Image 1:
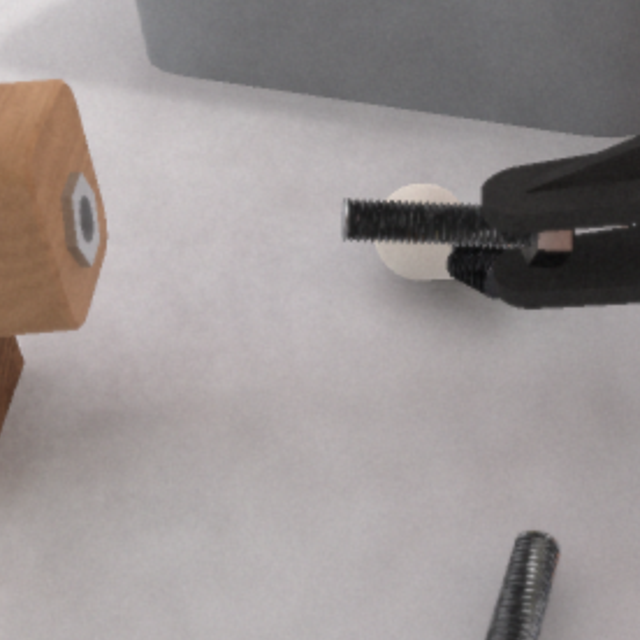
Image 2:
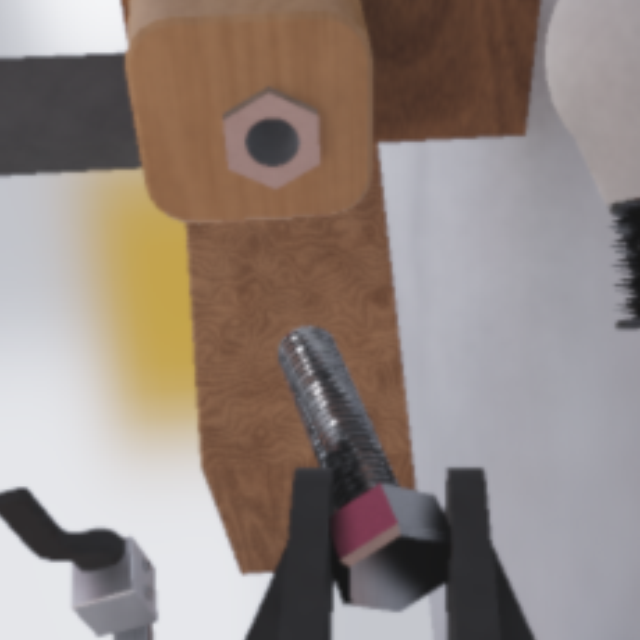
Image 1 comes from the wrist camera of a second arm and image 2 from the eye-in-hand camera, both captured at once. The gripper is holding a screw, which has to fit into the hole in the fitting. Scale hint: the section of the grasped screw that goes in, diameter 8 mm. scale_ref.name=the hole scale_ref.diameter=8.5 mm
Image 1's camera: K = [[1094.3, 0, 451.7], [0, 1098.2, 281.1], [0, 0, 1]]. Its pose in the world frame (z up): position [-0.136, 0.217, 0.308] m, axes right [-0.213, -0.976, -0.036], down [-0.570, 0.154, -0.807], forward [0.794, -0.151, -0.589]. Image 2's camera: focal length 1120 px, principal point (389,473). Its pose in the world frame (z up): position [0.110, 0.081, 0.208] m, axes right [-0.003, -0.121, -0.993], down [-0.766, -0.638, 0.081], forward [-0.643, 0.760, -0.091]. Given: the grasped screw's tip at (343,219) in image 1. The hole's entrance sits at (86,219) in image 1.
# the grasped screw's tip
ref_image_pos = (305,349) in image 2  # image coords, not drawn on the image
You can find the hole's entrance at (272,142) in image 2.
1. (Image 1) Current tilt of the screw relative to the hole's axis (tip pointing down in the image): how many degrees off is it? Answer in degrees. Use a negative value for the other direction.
-7
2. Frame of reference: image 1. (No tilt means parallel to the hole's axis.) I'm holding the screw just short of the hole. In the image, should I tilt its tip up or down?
Down
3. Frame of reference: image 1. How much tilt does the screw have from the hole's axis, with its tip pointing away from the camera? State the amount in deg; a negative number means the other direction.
-8
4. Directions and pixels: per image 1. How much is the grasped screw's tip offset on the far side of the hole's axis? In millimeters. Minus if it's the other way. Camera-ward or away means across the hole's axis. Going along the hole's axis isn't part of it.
-2
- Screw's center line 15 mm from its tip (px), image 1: (426,223)
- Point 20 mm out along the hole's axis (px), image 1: (200,210)
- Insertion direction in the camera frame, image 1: [-1.00, 0.08, -0.05]
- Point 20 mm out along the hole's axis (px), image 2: (279,216)
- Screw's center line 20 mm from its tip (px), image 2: (346,447)
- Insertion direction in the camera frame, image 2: [-0.12, -0.73, 0.67]
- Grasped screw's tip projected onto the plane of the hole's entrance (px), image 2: (285,164)
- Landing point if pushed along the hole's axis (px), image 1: (85,240)
